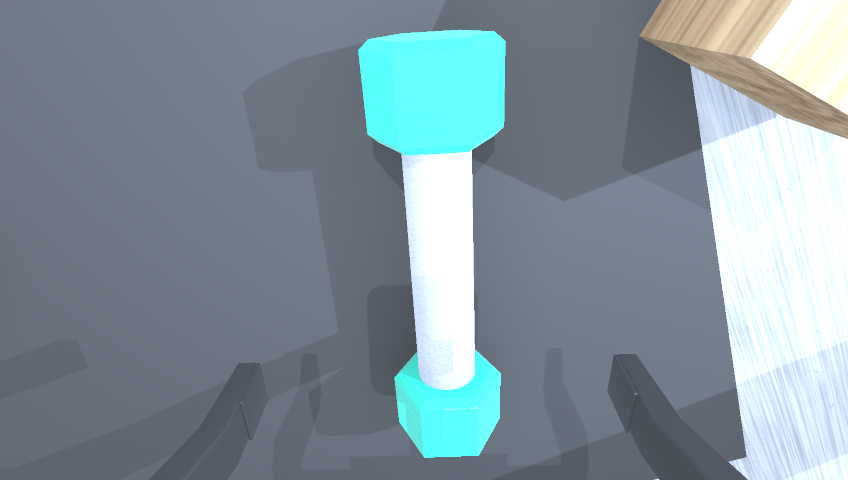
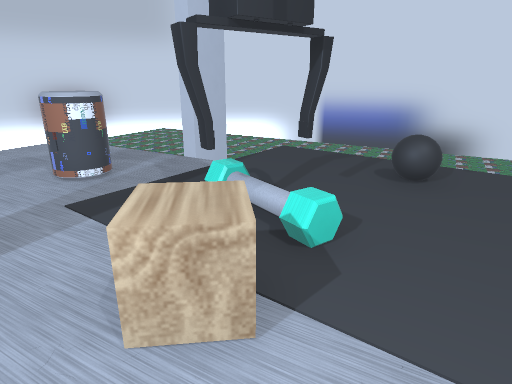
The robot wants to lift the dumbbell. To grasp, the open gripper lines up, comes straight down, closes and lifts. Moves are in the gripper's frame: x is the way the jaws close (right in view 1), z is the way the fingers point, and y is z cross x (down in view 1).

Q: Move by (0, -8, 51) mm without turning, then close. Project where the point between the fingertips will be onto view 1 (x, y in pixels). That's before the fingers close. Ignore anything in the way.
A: (433, 268)

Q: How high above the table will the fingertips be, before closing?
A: 18 mm

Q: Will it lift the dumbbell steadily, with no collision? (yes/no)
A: yes

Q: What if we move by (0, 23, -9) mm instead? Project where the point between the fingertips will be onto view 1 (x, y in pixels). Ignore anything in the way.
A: (438, 454)

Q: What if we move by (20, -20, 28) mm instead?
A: (493, 269)
